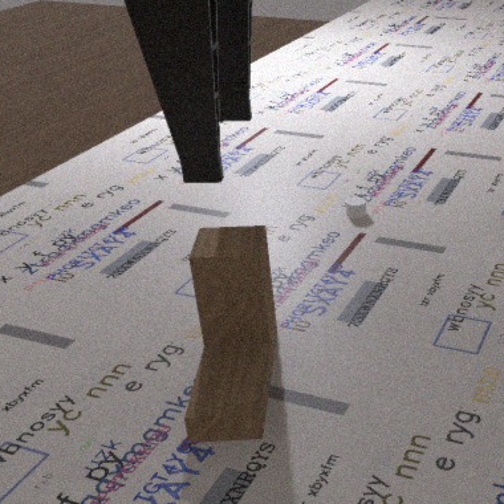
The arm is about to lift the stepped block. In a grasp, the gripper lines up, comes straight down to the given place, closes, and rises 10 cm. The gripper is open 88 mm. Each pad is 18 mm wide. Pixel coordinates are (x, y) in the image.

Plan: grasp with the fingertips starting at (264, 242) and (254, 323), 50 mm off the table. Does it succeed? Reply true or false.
true
